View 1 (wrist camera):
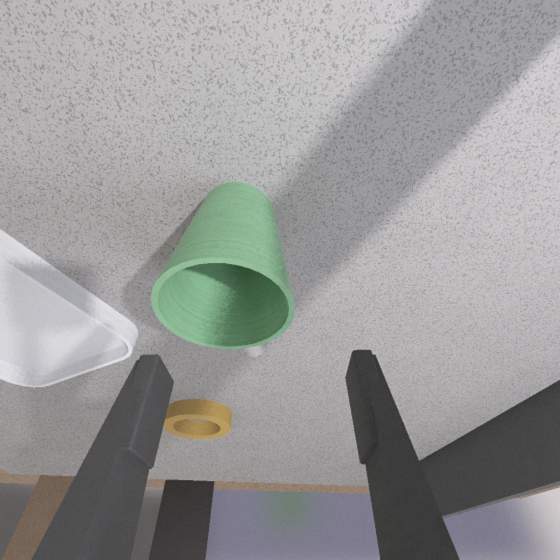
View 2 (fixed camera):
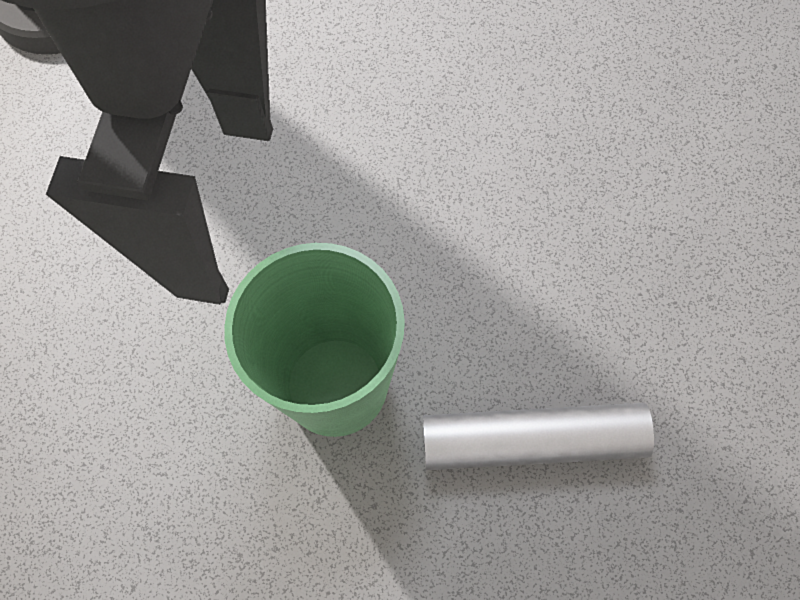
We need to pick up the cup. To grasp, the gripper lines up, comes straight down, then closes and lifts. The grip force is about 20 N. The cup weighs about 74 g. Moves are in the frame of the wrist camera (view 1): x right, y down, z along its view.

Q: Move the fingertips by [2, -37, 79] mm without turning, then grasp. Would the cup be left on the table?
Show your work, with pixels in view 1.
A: Open fingertips: [216, 272] and [323, 270]
Their height above the table: 72 mm
Way in: clear.
The fingers overlap it by 27 mm from their tips.
Width at the pads: 7 mm
Once gripped, the pads press on it about 10° from head-on.
Weight: about 74 g
Center of mass: [233, 252], 37 mm horizontally from the middle of where it's gripped
The pads can hold that.
Answer: No
